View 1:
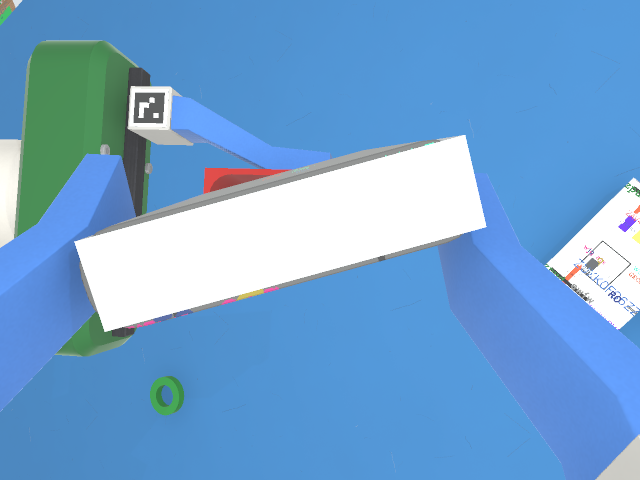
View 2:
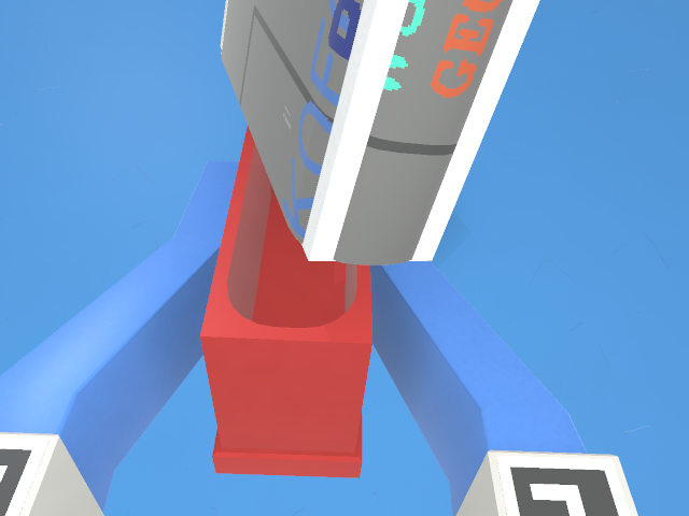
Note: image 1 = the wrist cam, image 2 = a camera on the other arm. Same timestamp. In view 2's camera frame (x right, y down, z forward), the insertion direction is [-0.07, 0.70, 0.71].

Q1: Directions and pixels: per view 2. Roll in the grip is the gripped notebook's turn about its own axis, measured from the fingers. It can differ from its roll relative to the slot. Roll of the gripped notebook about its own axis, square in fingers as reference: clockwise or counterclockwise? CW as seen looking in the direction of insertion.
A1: counterclockwise
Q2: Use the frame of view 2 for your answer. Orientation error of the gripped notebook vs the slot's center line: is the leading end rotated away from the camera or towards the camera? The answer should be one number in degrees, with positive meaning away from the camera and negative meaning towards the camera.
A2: -10
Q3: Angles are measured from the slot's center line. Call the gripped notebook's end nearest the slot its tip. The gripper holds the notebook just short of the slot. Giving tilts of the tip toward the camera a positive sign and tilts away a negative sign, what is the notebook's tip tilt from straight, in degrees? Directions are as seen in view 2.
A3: +10°
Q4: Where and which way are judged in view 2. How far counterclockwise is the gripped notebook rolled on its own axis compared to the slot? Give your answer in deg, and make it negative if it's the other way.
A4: 17
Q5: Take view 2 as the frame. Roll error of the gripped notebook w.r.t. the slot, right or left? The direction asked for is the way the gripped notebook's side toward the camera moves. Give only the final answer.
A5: right
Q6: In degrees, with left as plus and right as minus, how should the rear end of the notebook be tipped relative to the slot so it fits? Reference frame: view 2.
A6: +11°
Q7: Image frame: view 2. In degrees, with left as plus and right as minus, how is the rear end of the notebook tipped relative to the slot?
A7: -11°
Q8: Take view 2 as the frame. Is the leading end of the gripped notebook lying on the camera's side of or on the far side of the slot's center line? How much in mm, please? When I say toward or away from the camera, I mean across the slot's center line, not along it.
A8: camera's side, 4 mm
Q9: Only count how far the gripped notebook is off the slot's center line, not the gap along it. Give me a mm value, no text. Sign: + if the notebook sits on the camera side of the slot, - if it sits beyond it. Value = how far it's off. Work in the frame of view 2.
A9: 4
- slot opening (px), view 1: (306, 203)
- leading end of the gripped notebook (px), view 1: (290, 199)
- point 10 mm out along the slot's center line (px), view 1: (301, 200)
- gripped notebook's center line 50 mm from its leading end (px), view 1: (286, 212)
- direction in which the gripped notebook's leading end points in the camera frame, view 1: [-0.04, -0.13, 0.99]
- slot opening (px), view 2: (303, 169)
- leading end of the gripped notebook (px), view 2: (302, 130)
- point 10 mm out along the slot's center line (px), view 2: (304, 125)
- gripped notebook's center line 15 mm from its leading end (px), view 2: (321, 45)
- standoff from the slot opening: 12 mm
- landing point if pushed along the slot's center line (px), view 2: (301, 182)
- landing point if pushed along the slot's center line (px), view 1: (295, 202)
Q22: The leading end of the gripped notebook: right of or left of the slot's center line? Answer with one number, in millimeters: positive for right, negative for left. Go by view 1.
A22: -4
